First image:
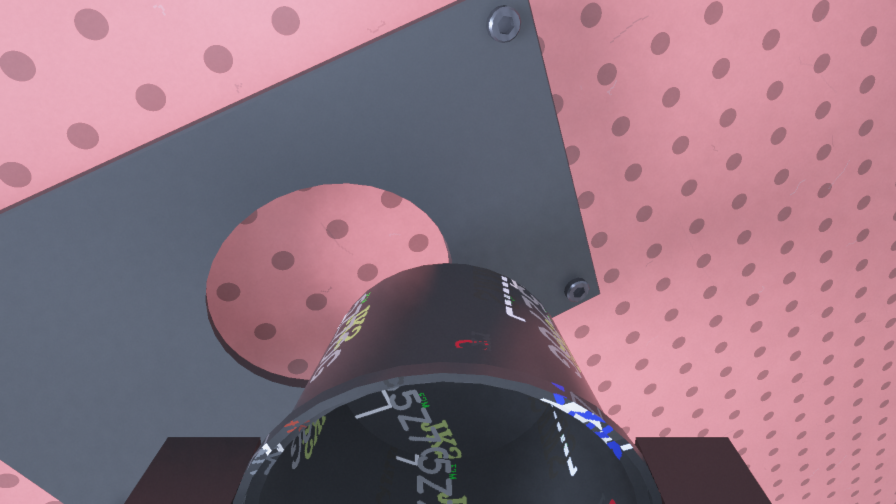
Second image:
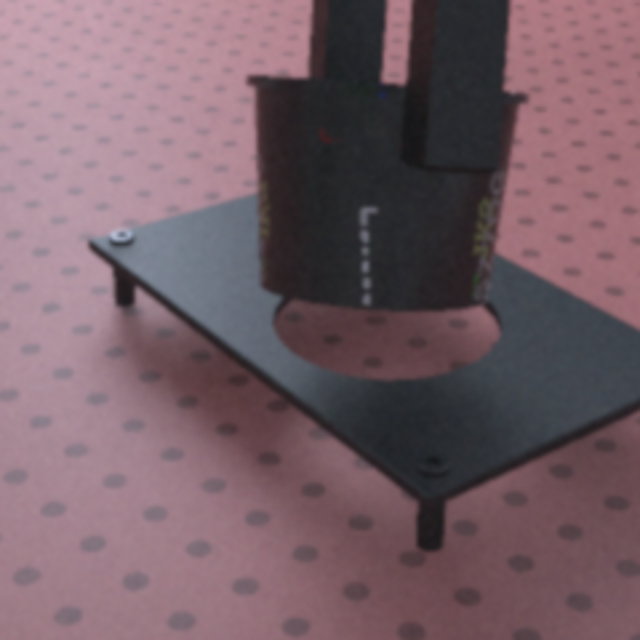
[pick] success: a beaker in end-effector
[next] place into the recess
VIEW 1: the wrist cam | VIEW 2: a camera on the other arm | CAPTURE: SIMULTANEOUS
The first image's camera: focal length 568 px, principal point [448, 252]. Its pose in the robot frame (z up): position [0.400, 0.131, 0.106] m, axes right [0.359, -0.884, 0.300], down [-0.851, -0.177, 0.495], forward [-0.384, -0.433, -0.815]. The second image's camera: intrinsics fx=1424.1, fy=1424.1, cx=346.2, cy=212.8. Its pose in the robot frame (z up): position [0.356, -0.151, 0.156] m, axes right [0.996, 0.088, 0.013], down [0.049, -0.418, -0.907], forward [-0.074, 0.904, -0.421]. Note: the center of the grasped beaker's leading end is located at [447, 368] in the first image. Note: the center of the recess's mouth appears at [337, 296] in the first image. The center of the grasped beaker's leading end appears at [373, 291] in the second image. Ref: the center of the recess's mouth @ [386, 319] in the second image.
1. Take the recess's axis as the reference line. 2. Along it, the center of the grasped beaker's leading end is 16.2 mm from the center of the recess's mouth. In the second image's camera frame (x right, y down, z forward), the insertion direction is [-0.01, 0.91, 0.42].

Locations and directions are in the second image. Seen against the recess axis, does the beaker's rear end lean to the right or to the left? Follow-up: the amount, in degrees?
2.4 degrees right
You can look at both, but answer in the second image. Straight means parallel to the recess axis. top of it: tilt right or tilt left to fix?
left
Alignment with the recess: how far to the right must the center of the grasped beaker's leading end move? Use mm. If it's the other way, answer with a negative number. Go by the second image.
3
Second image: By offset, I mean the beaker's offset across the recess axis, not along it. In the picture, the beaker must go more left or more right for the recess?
More right
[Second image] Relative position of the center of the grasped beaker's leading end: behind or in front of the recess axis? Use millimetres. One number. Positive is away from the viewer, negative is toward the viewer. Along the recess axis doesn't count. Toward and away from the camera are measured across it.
-19
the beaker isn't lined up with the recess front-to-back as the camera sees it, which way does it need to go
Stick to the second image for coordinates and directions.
back, away from the camera
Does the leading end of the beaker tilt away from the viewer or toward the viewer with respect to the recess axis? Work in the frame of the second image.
Toward
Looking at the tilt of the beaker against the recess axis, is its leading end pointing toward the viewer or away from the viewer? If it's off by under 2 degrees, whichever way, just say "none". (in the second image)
Toward
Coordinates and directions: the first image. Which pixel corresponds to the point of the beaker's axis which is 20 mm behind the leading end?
[447, 445]
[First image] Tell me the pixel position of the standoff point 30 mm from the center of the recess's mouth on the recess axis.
[366, 410]
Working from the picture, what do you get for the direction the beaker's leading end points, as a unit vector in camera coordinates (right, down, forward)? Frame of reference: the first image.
[0.00, -0.39, 0.92]
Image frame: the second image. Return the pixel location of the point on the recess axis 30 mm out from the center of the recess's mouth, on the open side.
[390, 183]
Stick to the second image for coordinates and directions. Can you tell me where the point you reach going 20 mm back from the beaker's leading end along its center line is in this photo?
[380, 184]
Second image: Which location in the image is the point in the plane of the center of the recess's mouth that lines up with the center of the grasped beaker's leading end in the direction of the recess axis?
[371, 367]
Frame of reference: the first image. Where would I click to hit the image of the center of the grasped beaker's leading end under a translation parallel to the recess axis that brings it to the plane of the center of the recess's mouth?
[424, 316]
